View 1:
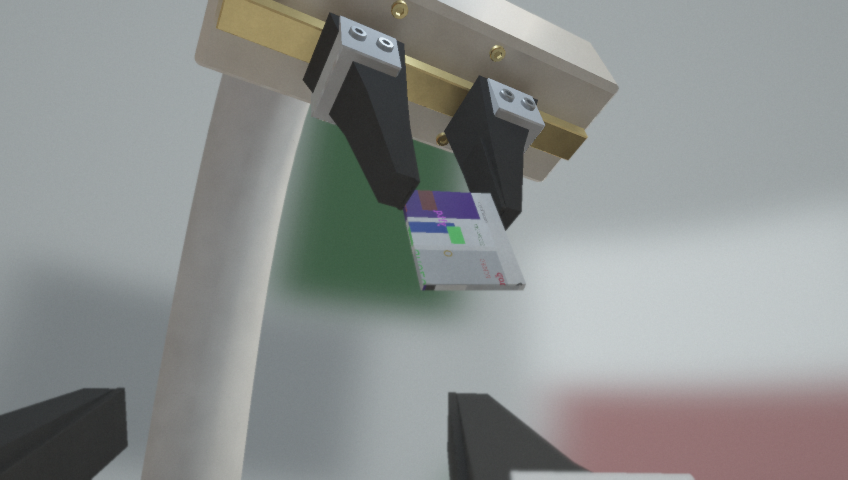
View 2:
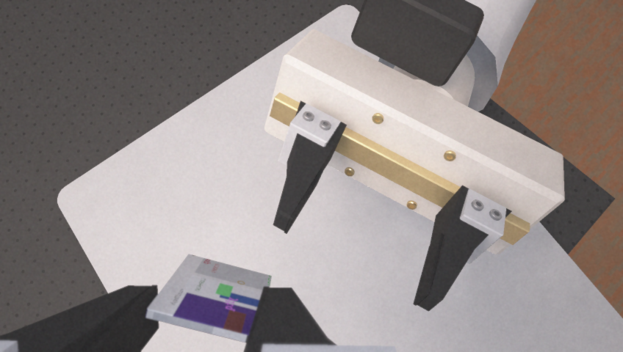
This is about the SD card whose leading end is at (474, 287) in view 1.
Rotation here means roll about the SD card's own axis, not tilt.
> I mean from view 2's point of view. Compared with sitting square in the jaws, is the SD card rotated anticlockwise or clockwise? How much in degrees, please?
15° clockwise
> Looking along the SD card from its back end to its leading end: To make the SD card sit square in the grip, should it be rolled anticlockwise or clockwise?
Anticlockwise
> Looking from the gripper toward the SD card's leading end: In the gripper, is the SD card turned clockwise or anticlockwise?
Clockwise
